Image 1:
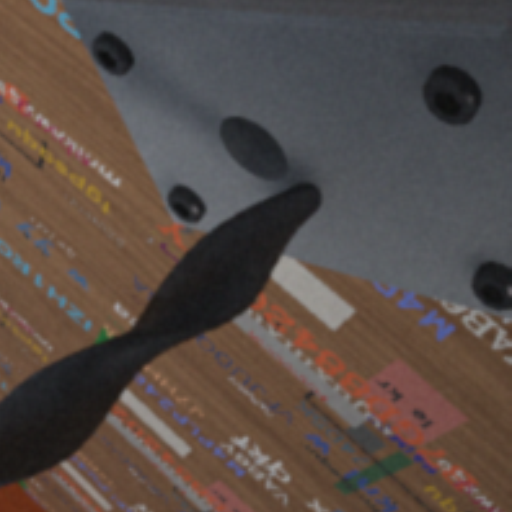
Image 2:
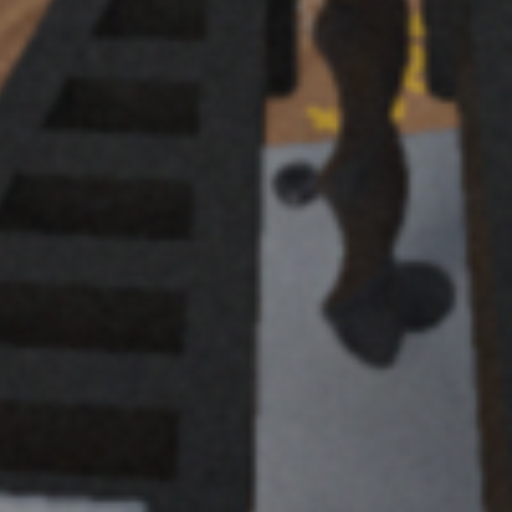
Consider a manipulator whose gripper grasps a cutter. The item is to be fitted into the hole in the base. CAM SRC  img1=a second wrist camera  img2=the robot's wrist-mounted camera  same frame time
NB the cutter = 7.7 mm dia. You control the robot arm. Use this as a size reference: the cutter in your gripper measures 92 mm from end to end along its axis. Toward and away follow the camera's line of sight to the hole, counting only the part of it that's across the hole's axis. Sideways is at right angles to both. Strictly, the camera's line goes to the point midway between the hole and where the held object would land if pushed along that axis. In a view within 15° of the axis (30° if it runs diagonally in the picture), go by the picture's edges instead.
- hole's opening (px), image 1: (253, 149)
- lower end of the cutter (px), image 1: (300, 202)
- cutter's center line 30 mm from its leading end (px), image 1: (41, 422)
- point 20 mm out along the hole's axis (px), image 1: (112, 315)
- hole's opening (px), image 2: (412, 296)
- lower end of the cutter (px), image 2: (363, 341)
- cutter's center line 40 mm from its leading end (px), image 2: (361, 66)
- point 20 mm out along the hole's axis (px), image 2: (384, 187)
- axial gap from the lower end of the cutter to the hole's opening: 1.1 mm
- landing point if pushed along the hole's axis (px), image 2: (364, 346)
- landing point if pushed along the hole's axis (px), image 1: (306, 193)
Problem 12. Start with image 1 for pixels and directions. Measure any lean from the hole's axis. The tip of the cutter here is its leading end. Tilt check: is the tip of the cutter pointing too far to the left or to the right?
right
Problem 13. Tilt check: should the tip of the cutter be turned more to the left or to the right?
left
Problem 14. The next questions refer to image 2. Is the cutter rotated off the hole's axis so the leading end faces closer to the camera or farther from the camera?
closer
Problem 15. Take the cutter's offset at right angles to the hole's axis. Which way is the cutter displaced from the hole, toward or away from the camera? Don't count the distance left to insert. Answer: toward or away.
toward
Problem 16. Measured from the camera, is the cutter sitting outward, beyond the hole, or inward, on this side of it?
Inward
